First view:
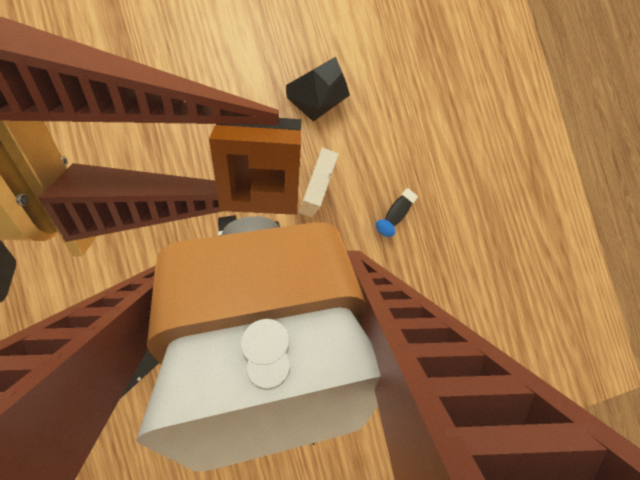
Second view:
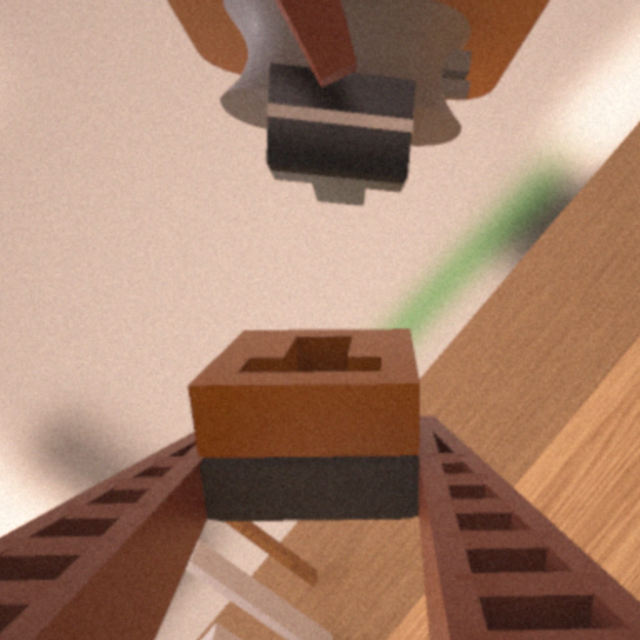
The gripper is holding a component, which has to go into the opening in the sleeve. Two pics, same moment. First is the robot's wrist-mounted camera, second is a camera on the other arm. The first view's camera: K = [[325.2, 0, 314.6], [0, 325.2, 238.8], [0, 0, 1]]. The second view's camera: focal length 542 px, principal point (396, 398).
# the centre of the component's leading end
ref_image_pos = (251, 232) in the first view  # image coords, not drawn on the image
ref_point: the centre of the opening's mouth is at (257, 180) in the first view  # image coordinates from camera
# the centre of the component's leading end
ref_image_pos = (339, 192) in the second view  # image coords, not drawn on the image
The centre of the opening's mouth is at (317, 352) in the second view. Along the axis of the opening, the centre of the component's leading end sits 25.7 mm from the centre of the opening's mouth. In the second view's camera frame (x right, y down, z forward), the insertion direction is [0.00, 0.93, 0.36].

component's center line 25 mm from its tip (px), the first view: (259, 292)
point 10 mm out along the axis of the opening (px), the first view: (254, 195)
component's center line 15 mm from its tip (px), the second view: (345, 89)
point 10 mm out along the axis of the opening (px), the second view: (314, 294)
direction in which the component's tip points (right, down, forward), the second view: [-0.08, 0.99, 0.15]
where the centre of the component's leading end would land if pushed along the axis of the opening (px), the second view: (345, 351)
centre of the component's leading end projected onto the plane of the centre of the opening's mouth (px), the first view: (258, 190)
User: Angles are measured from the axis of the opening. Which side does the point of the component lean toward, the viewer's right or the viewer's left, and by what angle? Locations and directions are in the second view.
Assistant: The viewer's left, 6°
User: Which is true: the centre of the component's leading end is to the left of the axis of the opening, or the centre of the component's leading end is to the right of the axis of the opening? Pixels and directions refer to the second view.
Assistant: right
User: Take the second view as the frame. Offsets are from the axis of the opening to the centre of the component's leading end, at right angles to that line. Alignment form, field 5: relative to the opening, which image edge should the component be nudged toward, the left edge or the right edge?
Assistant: Left edge
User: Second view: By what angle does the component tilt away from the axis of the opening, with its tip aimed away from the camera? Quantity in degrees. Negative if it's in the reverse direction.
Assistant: -12
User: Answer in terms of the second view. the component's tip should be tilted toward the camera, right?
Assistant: no
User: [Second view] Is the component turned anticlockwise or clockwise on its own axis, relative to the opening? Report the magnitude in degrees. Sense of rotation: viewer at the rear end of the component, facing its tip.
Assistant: 3° anticlockwise
